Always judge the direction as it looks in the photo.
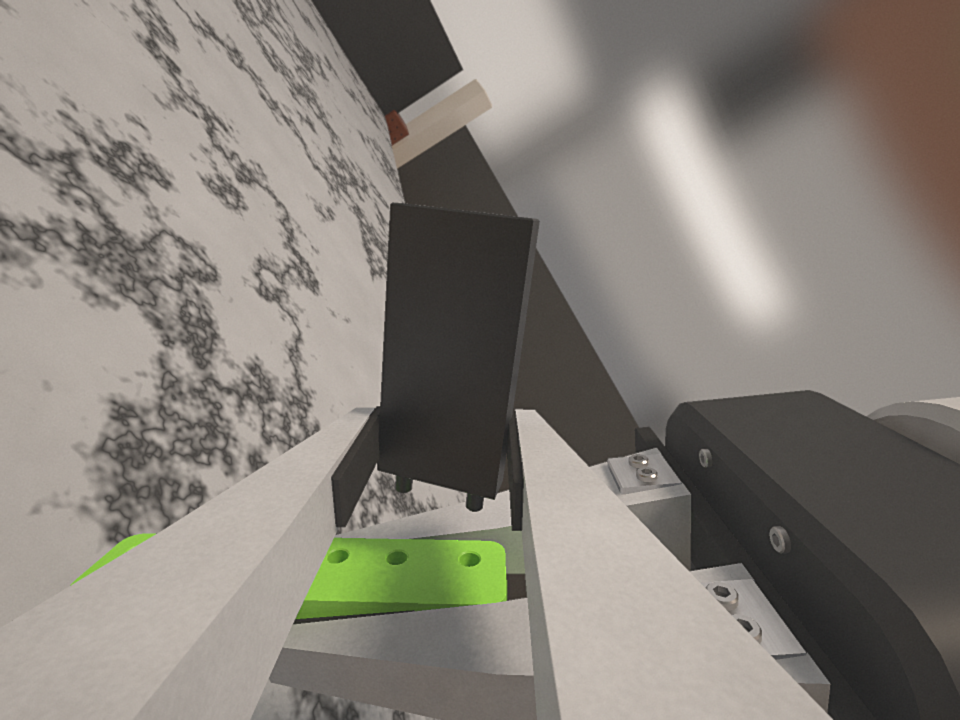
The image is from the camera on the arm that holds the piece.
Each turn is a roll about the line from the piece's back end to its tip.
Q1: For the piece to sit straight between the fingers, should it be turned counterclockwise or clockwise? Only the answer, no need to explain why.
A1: Counterclockwise
